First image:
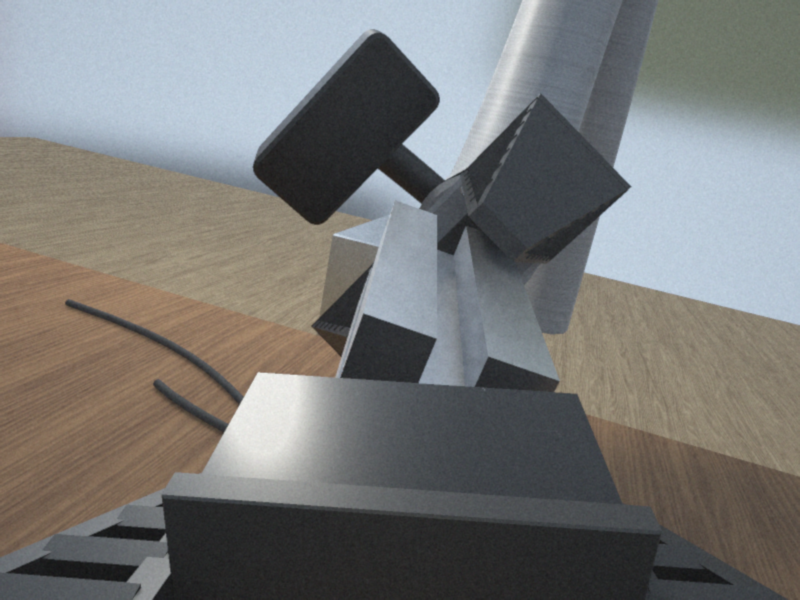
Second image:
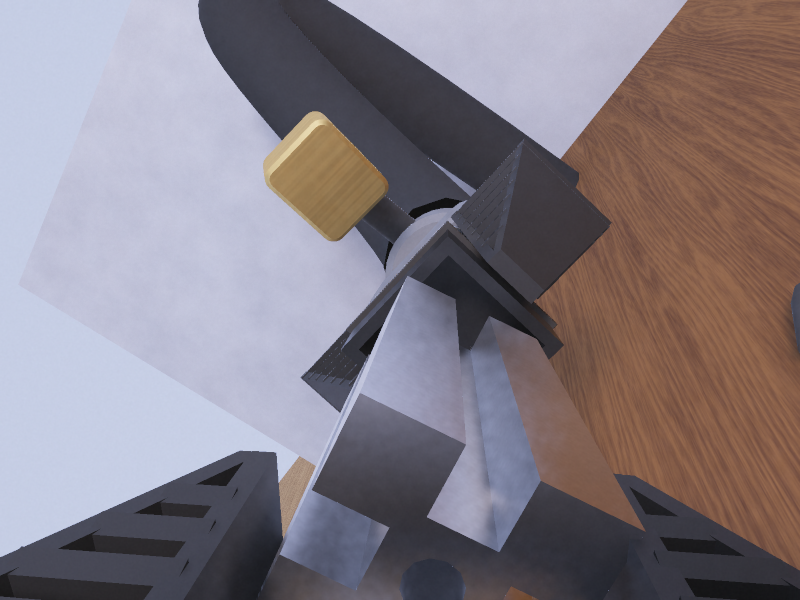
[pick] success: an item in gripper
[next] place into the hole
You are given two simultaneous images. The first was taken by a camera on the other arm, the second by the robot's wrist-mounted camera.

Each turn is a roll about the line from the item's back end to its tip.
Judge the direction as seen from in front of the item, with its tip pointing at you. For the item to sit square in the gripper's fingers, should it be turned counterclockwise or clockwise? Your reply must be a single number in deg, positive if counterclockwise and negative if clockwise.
-24
